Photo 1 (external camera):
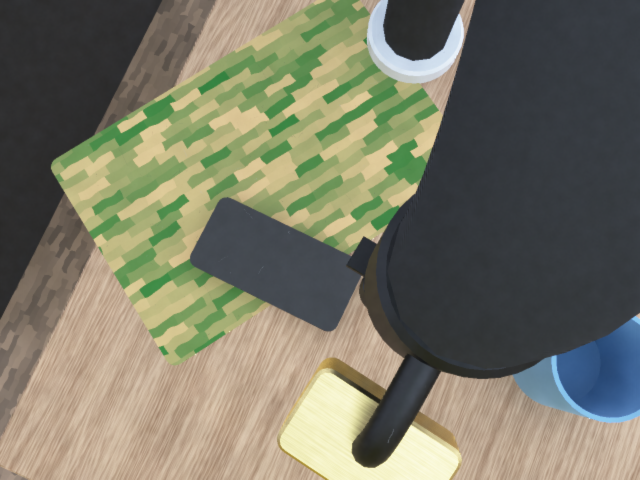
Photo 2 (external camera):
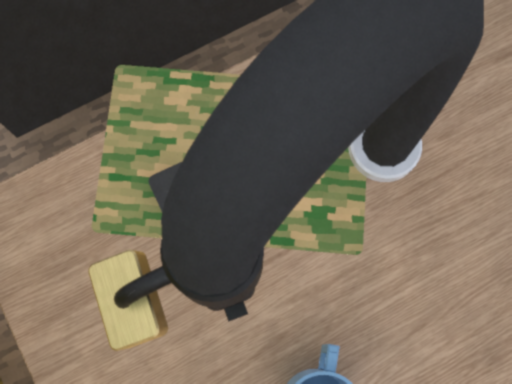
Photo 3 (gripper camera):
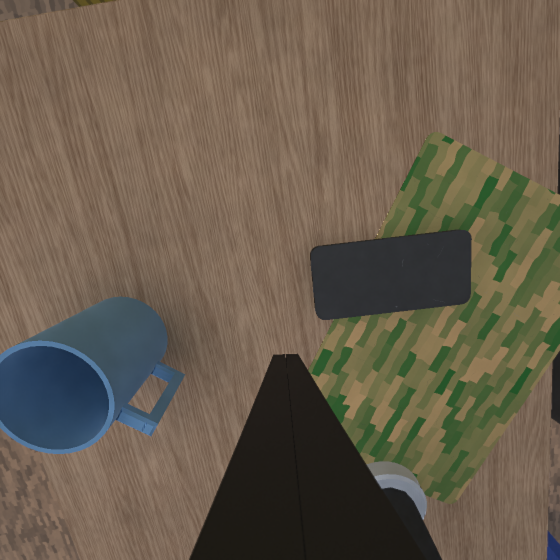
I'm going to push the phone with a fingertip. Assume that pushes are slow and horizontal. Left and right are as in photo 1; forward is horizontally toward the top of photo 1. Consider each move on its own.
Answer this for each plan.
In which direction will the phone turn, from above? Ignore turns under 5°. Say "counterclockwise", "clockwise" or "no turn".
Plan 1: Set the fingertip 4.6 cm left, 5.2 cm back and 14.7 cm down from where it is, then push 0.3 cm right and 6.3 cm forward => counterclockwise
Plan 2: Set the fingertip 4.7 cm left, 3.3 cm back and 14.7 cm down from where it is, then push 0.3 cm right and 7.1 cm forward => counterclockwise
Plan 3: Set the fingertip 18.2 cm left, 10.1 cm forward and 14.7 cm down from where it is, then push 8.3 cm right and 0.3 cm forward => clockwise
